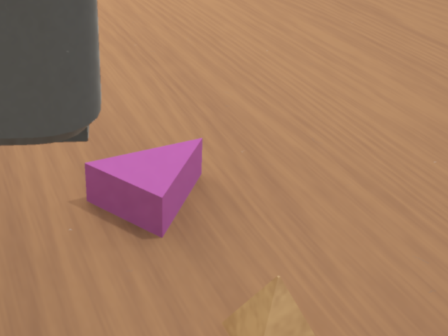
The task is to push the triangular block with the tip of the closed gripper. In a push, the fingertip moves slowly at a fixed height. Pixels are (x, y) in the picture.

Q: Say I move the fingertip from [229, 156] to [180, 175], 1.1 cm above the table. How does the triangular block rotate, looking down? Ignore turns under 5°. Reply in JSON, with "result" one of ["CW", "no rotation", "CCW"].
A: {"result": "CCW"}
